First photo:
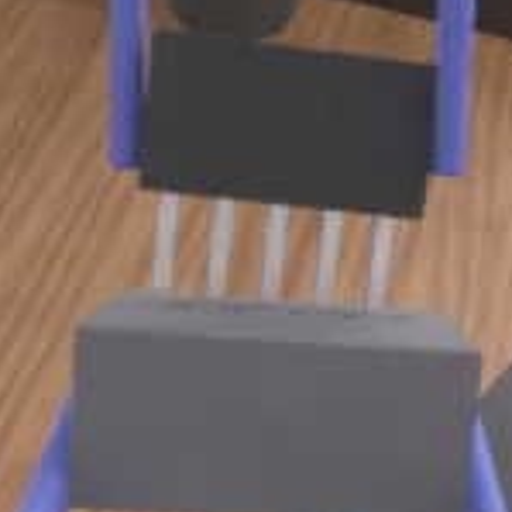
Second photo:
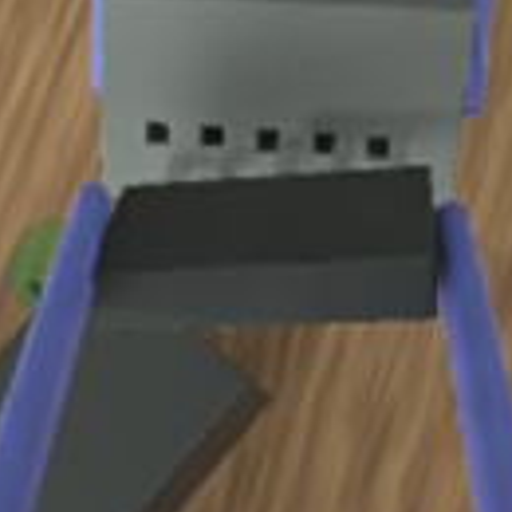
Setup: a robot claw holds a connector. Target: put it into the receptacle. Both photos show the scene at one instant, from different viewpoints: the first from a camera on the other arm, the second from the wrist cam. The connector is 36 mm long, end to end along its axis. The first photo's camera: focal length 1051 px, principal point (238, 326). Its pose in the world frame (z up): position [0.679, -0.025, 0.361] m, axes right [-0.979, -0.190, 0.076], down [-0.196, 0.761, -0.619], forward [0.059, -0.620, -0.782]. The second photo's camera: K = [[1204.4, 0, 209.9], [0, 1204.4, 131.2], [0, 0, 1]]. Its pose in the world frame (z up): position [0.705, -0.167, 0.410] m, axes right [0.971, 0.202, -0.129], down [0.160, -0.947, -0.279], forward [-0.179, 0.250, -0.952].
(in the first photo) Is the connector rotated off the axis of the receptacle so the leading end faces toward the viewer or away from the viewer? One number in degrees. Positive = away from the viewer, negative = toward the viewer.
-1
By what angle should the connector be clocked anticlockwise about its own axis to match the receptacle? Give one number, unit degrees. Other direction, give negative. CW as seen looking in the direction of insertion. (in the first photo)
-11
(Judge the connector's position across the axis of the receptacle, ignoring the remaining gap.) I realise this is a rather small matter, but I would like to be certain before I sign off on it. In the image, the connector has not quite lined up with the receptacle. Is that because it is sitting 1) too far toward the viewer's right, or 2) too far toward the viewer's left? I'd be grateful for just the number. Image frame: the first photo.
2
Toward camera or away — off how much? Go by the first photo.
1.2 mm away from the camera.
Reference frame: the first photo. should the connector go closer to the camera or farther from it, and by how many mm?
closer to the camera, 1.2 mm
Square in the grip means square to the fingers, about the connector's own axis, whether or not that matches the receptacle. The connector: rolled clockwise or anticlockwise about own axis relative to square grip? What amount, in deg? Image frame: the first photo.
anticlockwise, 11°
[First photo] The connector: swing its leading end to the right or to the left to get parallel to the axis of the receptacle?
right
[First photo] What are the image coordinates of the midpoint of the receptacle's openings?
(288, 311)
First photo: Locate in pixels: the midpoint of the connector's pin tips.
(267, 299)
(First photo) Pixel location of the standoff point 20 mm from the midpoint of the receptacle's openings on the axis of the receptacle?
(297, 173)
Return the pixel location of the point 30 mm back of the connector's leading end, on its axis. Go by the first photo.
(291, 92)
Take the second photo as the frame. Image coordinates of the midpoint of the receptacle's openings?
(267, 141)
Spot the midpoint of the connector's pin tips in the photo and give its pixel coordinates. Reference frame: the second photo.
(289, 154)
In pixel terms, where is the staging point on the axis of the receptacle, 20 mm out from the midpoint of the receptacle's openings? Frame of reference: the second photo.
(257, 208)
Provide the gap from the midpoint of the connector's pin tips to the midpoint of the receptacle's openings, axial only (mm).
1.4 mm
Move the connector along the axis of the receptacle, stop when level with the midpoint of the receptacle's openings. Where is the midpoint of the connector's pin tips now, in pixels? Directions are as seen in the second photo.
(289, 150)
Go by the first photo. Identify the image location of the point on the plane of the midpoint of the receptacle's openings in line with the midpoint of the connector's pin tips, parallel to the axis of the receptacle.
(266, 309)
